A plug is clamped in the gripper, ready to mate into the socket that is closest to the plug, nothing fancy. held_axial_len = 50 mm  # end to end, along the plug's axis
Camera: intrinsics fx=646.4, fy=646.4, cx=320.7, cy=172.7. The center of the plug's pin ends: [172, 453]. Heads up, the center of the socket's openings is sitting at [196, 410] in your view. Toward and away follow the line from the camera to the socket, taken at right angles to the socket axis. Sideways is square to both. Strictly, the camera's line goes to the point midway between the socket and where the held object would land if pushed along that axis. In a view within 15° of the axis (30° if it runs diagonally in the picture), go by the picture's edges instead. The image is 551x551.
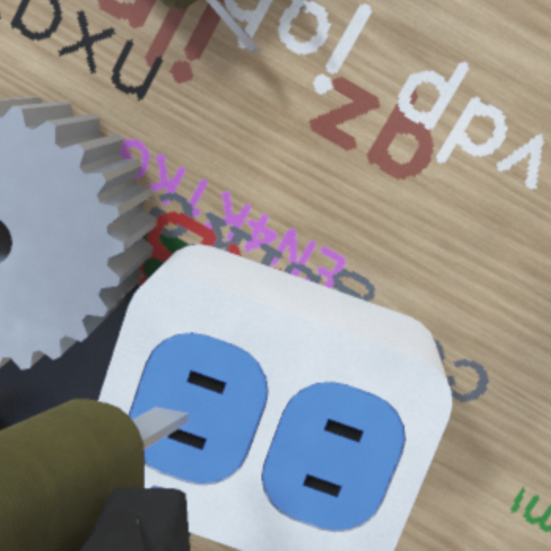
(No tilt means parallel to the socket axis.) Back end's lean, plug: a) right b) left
b
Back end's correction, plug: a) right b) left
a
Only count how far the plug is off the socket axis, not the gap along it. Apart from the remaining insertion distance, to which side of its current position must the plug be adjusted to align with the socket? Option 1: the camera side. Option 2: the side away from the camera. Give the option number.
2
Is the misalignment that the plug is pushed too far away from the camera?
No
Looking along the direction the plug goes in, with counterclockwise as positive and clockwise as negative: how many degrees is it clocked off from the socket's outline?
20°
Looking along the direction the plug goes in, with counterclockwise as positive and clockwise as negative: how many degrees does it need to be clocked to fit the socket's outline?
-20°
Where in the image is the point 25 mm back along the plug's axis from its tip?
[57, 529]
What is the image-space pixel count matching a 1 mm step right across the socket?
5.1
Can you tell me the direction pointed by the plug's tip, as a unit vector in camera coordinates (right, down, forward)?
[0.36, 0.02, 0.93]
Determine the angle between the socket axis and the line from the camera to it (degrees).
31°
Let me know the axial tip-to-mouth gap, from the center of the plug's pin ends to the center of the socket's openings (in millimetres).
23 mm
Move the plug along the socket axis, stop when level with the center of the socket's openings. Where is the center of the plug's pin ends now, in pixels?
[202, 387]
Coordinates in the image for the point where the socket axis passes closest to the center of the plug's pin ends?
[164, 481]
